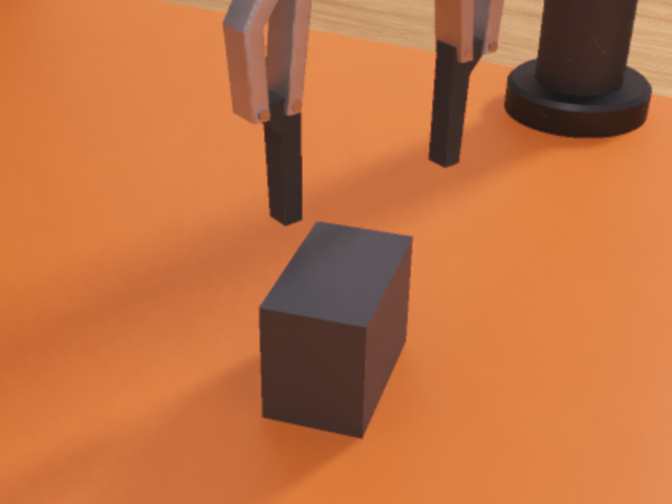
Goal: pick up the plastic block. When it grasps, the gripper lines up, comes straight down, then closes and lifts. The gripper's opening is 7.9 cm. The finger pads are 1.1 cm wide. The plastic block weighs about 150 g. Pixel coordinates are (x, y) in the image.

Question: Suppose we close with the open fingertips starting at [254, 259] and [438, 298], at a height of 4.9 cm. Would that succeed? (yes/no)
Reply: yes
